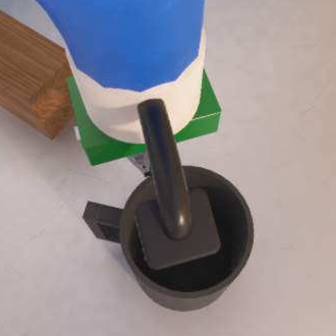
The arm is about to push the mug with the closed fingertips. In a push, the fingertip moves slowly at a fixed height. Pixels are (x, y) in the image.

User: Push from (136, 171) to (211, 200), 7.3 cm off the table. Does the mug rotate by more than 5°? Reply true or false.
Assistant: true
